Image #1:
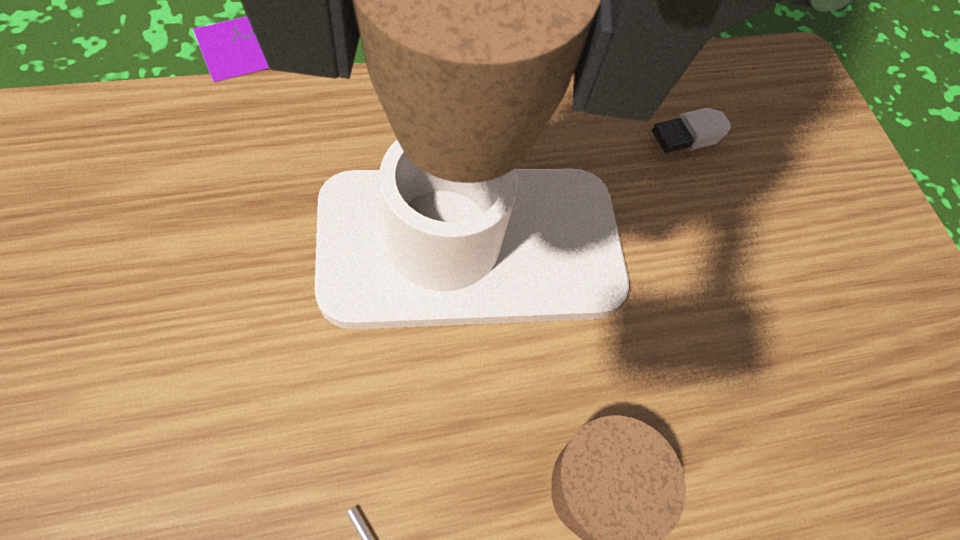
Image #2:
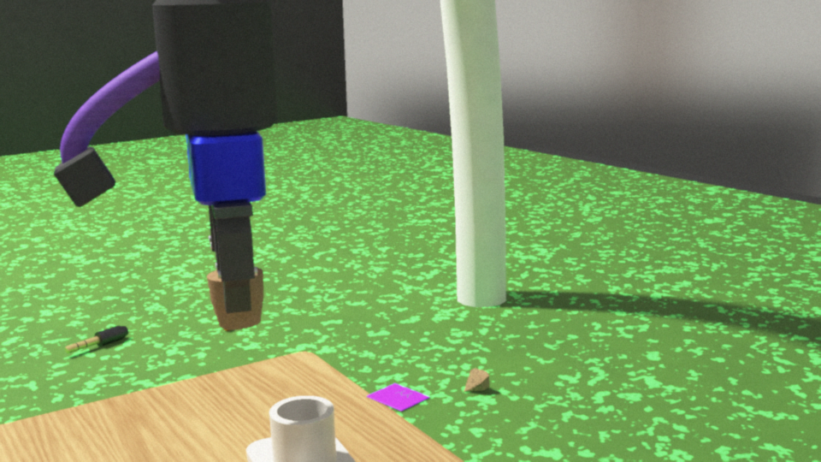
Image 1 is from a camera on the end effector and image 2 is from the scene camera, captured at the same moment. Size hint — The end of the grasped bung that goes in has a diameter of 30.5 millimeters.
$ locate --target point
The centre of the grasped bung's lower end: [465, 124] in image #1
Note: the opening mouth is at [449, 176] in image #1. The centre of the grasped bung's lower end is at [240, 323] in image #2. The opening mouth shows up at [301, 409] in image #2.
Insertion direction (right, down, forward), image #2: [0.02, 0.97, 0.26]

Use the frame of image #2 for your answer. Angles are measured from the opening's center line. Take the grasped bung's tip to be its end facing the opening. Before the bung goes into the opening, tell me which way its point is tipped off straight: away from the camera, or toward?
Toward

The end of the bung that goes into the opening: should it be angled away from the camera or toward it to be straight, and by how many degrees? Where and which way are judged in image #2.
Away from the camera, 2°
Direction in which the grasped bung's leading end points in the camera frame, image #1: [-0.07, 0.44, 0.90]
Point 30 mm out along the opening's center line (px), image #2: [299, 364]
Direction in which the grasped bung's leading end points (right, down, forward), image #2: [0.05, 0.97, 0.22]
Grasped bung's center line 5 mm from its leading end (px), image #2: [239, 315]

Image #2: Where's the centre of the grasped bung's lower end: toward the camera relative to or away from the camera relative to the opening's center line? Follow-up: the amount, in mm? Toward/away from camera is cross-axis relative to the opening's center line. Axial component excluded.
Toward, 5 mm
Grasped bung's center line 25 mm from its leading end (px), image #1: [474, 3]
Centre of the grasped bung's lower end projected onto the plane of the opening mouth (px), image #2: [247, 418]
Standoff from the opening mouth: 62 mm
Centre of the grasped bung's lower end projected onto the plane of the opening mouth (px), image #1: [444, 281]
